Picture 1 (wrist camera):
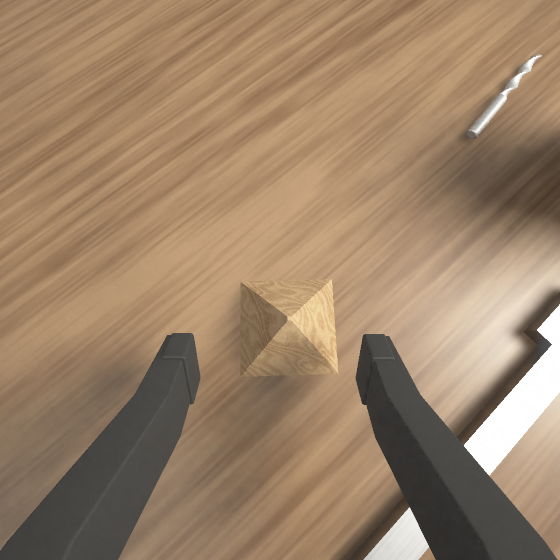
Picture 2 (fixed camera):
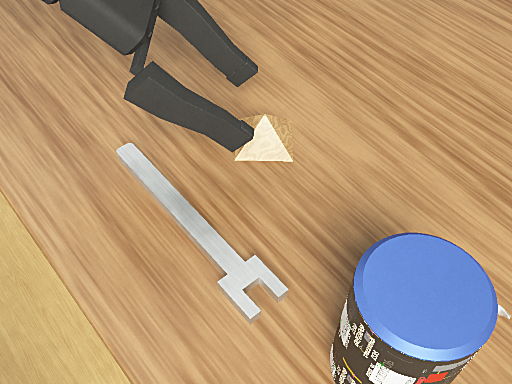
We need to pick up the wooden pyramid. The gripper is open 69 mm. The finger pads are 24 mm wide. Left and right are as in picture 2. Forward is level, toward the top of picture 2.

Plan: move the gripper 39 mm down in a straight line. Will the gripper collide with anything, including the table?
Yes.
